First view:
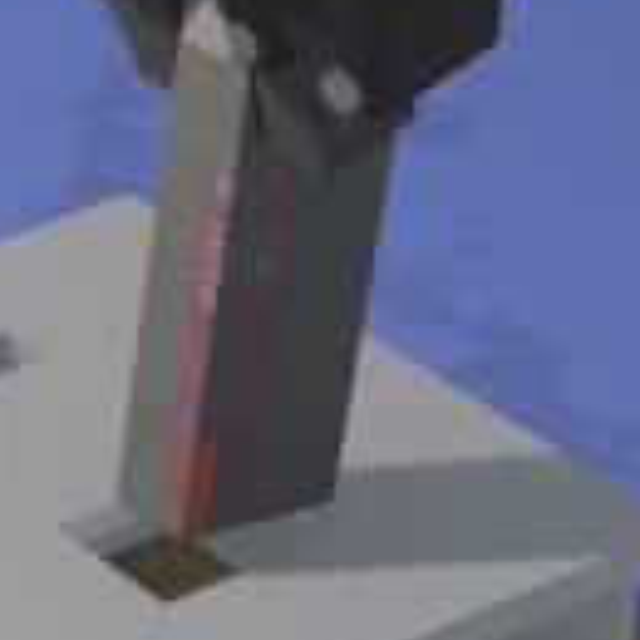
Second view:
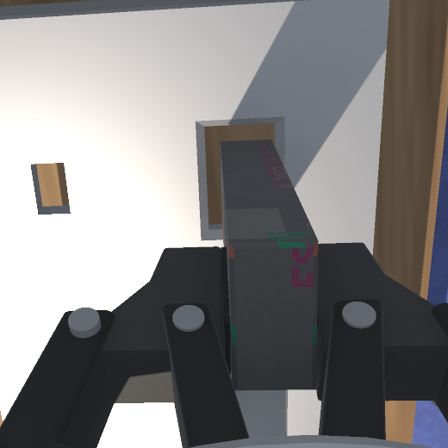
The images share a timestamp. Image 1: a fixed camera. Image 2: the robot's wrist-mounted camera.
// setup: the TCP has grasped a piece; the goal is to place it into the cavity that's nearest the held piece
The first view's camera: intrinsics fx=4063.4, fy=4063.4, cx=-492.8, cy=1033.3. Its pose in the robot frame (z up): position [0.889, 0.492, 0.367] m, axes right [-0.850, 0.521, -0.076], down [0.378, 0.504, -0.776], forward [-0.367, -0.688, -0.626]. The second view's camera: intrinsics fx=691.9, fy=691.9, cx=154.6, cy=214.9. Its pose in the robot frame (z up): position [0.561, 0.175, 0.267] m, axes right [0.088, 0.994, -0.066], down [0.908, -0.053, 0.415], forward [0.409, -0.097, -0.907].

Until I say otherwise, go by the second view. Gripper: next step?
Swing the piece's rear end 7 degrees away from the camera, pivoting on its tip. Then slide it straight in.
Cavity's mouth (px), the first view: (218, 521)
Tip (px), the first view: (223, 504)
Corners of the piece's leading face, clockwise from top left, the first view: (123, 504), (266, 467), (323, 504), (179, 543)
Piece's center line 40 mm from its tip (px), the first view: (274, 179)
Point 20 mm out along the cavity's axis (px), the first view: (224, 370)
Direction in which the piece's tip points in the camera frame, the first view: [-0.04, 0.82, 0.58]
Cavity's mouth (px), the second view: (241, 181)
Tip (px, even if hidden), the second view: (246, 186)
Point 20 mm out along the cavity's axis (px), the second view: (245, 215)
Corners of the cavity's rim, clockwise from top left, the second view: (204, 128), (275, 125), (275, 230), (208, 233)
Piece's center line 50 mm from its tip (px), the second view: (261, 261)
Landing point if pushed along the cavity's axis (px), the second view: (245, 181)
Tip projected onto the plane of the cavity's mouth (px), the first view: (222, 525)
